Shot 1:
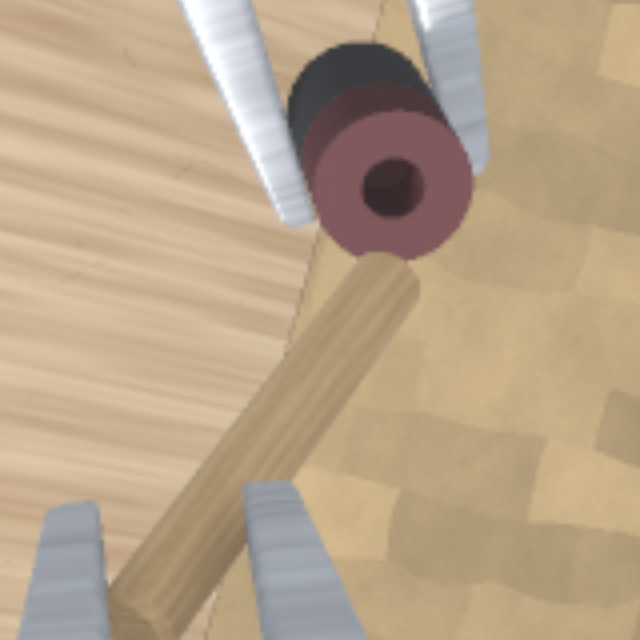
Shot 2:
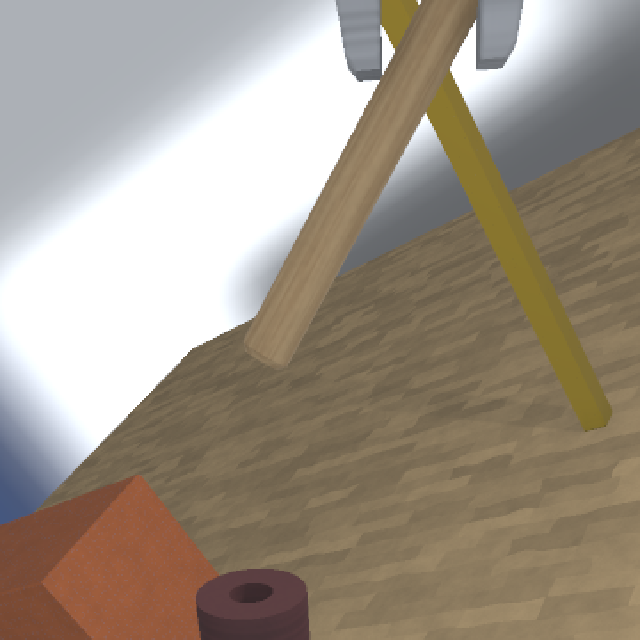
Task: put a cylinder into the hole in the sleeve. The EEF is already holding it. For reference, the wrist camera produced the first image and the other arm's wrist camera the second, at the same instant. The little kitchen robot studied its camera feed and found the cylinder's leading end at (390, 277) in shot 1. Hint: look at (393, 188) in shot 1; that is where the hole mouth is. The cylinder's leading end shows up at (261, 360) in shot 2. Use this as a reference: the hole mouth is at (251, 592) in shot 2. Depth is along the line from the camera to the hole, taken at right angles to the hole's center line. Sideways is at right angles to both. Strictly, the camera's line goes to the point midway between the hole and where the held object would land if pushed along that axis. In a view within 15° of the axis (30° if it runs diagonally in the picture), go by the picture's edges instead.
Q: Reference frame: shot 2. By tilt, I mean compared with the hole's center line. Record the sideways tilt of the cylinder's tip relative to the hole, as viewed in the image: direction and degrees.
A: Left, 33.9°
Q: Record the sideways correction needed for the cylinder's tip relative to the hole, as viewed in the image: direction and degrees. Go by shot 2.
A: Right, 33.9°
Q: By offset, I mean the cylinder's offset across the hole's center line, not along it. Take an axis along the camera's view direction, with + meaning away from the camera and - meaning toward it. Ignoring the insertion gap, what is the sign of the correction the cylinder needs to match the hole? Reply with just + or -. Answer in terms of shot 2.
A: +
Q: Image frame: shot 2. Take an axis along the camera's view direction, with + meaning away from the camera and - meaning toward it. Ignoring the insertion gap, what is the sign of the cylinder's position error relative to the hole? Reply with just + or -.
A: -
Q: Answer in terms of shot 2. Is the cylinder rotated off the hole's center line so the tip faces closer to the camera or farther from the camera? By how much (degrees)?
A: 6.9° closer
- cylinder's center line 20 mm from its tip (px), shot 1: (276, 433)
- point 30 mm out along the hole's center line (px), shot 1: (451, 315)
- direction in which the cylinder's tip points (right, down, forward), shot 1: [0.47, -0.56, 0.68]
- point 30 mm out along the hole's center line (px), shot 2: (227, 360)
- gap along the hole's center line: 30.7 mm
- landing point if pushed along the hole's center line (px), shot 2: (282, 606)
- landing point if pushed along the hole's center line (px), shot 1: (340, 151)
